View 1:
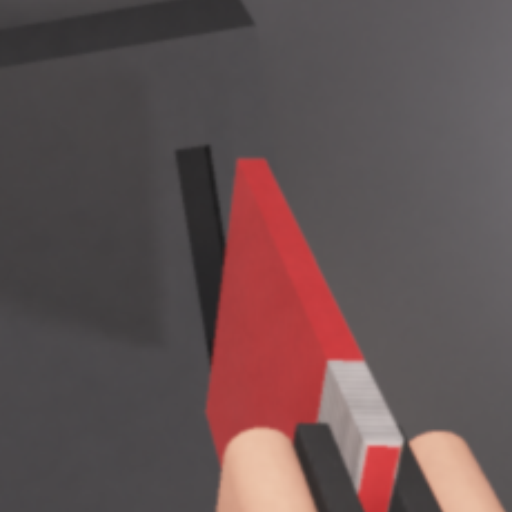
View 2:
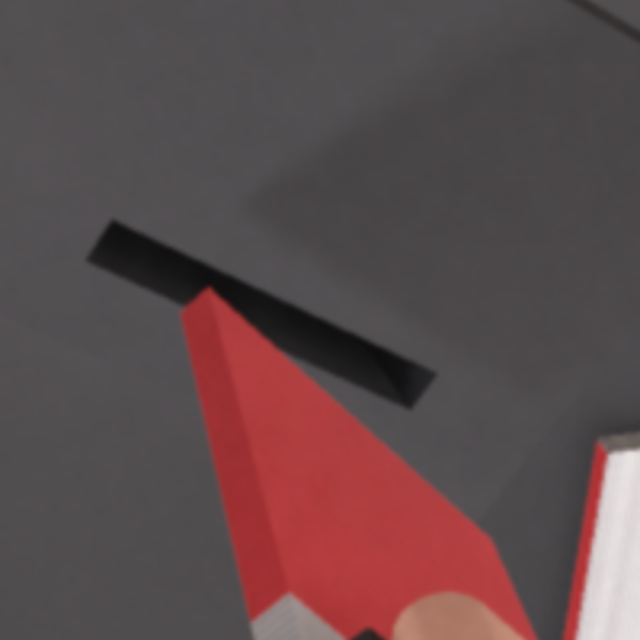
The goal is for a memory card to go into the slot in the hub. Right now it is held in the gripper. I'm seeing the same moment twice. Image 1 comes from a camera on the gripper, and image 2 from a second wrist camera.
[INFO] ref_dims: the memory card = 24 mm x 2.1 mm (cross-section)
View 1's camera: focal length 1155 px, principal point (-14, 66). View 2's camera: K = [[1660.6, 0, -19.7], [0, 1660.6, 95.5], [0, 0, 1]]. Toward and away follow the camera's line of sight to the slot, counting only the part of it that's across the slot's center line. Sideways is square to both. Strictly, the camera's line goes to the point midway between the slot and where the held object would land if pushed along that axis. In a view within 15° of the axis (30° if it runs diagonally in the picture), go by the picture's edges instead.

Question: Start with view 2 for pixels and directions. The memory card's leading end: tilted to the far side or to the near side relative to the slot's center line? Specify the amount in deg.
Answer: 6° to the far side
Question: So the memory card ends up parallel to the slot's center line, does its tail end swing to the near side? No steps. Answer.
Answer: No
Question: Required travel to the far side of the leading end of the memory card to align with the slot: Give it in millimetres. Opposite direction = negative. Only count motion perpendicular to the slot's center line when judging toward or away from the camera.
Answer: -2.9
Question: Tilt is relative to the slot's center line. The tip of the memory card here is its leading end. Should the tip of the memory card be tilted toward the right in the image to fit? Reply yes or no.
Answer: no
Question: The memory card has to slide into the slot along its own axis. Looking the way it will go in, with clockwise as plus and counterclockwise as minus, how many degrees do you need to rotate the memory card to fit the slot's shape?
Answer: -13°
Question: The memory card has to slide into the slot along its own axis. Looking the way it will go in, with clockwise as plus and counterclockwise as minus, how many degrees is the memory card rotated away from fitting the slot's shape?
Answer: +13°
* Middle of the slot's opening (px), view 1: (213, 279)
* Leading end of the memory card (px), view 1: (233, 290)
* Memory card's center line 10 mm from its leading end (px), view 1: (261, 367)
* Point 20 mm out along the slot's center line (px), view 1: (240, 399)
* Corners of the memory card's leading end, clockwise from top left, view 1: (237, 157), (264, 158), (230, 410), (205, 410)
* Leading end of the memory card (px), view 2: (339, 427)
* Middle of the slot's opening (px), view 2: (268, 319)
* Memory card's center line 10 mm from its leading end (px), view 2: (379, 539)
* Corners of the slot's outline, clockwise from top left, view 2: (111, 218), (438, 373), (410, 410), (84, 260)
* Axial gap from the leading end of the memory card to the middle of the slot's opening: 8.1 mm
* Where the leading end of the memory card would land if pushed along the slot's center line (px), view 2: (291, 351)
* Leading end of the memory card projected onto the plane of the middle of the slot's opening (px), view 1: (223, 250)
